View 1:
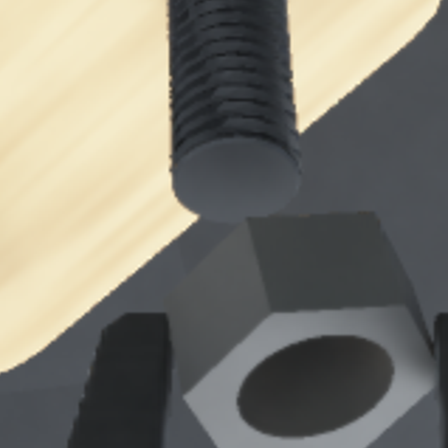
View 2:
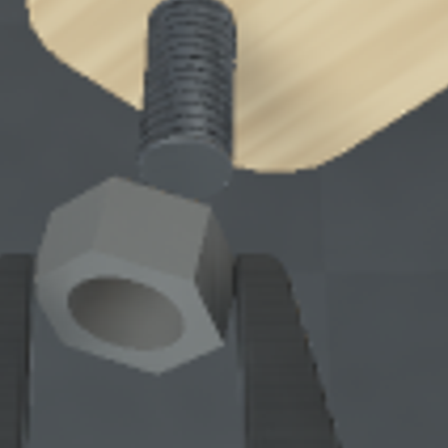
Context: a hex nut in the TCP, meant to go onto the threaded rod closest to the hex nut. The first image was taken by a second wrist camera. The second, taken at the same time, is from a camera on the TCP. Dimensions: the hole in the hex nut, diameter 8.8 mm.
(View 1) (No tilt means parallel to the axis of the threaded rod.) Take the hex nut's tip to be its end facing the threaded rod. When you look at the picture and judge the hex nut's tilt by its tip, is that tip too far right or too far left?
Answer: The tip is too far left.
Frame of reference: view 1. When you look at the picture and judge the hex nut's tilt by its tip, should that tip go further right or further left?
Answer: The tip should go further right.
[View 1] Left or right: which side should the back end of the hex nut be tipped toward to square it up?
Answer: Left
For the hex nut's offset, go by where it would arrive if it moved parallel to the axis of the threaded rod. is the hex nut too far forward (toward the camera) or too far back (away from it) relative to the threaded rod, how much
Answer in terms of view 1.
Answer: too far back, 0.8 mm
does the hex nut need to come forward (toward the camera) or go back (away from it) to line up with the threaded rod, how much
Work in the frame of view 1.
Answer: forward, 0.8 mm
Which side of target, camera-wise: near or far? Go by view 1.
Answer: Far.
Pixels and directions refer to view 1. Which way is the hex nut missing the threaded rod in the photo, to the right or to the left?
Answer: It's missing it to the right.
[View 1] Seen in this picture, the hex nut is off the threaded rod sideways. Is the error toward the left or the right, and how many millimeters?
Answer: Toward the right, 2.7 mm
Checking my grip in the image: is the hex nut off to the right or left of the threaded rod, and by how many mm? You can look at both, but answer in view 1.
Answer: Right, 2.7 mm
